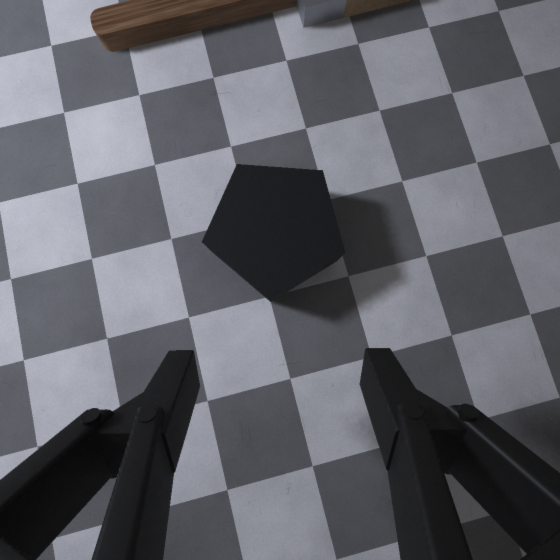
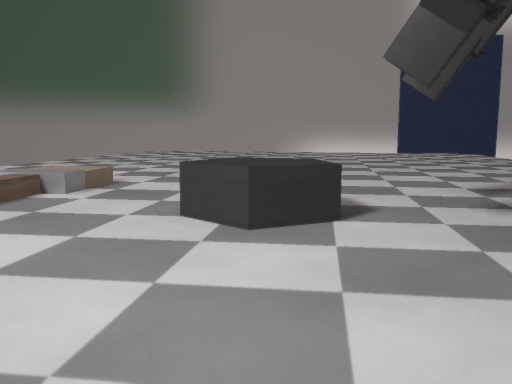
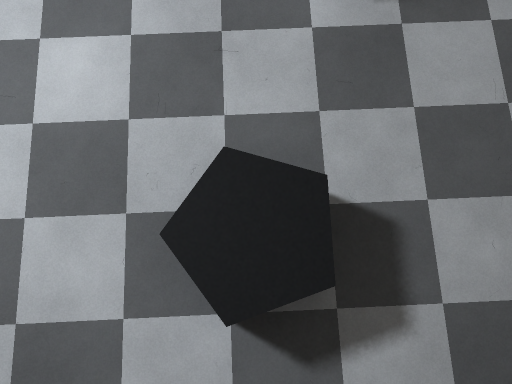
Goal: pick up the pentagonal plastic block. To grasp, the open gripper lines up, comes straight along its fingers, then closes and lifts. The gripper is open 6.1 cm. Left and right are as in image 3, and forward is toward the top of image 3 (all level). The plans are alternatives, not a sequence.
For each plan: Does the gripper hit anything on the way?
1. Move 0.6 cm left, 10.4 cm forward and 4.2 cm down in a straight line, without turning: Yes.
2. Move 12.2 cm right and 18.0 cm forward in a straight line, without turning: No.
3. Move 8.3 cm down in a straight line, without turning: Yes.
